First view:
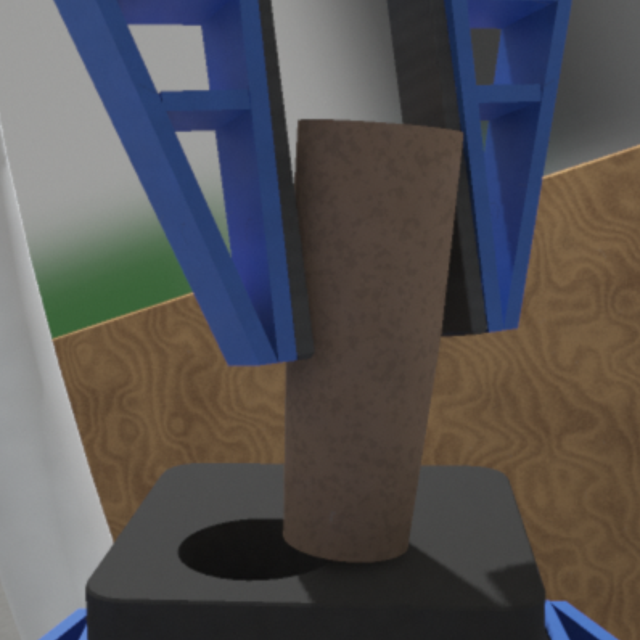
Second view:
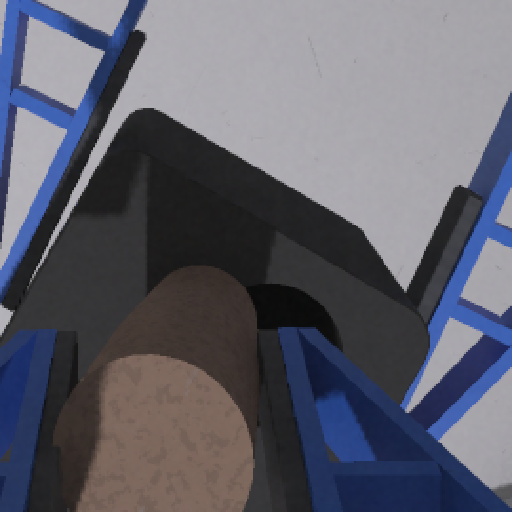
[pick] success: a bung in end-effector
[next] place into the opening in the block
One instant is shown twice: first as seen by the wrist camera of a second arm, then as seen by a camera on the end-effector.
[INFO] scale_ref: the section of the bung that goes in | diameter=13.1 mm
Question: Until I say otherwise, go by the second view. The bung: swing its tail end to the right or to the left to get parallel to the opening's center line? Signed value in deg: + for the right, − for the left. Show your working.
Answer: Tip at (200, 321)
30 mm back along its center line: (161, 429)
If it were straight, that would be at (202, 433)
The difference has a component of 40.5 px to the left
At about 13.74 px/mm, that's 40.5 / 13.74 = 2.9 mm
Its tail end leans asin(2.9 / 30) = 6° that way, so its tip points to the right
So: +6

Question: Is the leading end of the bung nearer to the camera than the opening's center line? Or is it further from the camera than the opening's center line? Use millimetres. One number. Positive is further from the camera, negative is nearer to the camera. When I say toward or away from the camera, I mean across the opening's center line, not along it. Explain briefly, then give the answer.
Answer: The second view: tip at (200, 321), opening at (270, 355)
The first view: tip at (345, 538), opening at (258, 547)
Let g be the gap along the axis, d the offset away from the second view's camera, and s the offset to the right in the second view
s ≈ -6.3 mm
In the second view it looks -4.2 mm out along the axis: 0.29 g + 0.95 d + 0.08 s = -4.2
In the first view it looks 0.4 mm out along the axis: 0.93 g + 0.33 d - 0.18 s = 0.4
Solving: g = 0.7 mm, d = -4.1 mm
So: -4.1

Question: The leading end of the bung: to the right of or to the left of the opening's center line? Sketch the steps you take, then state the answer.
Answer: Tip at (200, 321), opening at (270, 355)
Gap along the axis ≈ 0.7 mm
Pushed straight in, it lands at (200, 319)
Its miss has a component of 65.4 px to the left
Scale that way ≈ 10.3 px/mm
Offset = 65.4 / 10.3 = 6.3 mm
So: Left

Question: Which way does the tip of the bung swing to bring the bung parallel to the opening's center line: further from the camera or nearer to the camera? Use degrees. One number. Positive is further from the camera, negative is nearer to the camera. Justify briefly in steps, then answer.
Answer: Tip at (200, 321)
30 mm back along its center line: (161, 429)
If it were straight, that would be at (202, 433)
The difference has a component of 6.9 px nearer to the camera
At about 13.97 px/mm, that's 6.9 / 13.97 = 0.5 mm
Its tail end leans asin(0.5 / 30) = 1° that way, so its tip points further from the camera
So: -1
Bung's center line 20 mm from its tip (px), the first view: (364, 309)
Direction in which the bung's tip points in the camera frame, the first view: [-0.08, 0.99, 0.08]
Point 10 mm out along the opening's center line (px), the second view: (277, 389)
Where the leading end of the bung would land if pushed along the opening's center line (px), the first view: (345, 546)
